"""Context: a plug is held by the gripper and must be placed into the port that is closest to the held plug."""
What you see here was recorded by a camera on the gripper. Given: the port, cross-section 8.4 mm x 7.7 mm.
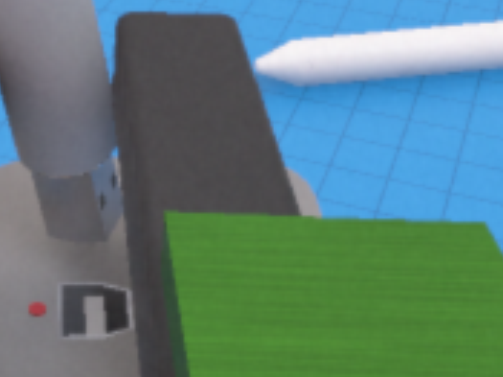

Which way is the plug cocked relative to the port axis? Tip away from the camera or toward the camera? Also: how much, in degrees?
away, 5 degrees

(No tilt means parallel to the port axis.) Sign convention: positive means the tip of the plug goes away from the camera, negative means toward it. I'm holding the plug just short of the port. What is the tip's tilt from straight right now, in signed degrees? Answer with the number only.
5

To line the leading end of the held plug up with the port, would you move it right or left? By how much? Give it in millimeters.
right, 0.3 mm

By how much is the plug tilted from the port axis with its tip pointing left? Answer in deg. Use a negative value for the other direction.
-9

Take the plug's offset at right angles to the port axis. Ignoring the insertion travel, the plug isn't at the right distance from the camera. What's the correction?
Bring it closer to the camera.

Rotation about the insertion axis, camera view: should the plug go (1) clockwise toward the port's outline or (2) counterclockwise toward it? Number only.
2

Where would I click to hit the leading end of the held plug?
(89, 221)

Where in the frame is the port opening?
(94, 309)

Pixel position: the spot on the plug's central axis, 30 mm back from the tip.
(38, 17)

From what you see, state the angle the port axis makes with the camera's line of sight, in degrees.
48 degrees

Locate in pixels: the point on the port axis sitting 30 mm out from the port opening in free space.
(87, 86)

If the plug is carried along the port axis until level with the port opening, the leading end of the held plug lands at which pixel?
(90, 253)

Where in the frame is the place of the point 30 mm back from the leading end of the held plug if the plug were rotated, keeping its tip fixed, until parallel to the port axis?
(81, 2)

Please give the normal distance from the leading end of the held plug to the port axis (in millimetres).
10.0 mm
